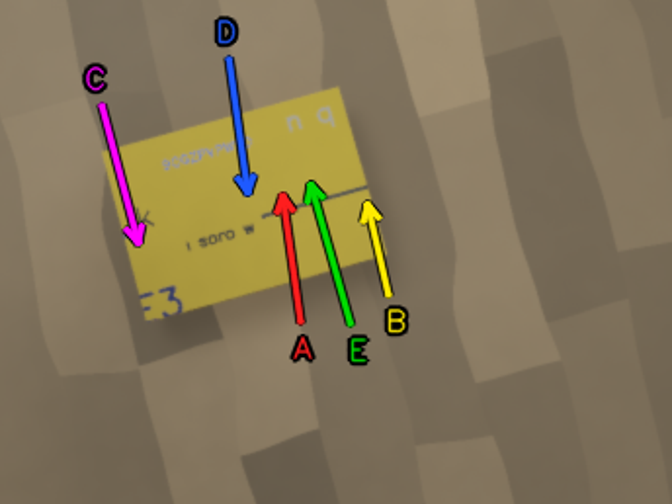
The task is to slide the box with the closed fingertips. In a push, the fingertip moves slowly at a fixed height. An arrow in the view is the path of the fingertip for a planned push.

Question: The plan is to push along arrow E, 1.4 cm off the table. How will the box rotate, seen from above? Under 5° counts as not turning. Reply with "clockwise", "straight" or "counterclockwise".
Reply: counterclockwise
